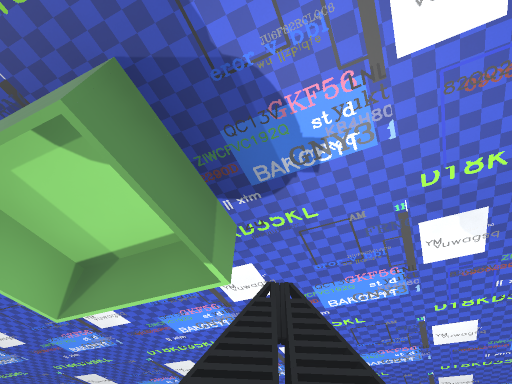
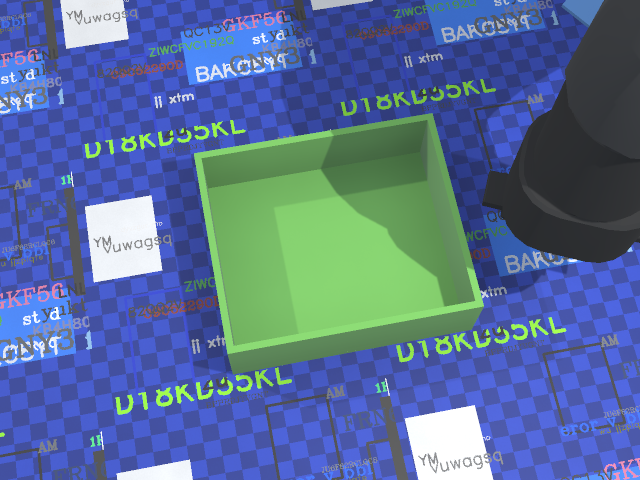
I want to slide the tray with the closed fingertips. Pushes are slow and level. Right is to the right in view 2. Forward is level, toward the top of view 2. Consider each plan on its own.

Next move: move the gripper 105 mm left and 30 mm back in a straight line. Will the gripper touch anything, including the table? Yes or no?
No

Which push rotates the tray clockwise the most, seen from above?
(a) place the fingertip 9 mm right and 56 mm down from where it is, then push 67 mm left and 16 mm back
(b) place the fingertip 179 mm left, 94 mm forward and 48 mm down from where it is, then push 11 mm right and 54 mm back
(a)

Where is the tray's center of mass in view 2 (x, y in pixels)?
(333, 246)

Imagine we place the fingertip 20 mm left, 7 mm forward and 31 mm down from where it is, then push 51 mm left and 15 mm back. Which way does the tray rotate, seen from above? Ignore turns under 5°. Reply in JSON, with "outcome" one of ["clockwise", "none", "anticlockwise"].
{"outcome": "clockwise"}

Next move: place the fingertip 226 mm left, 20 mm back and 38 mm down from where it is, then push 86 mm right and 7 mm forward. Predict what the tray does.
It slides, and turns counterclockwise by about 15° (seen from above).
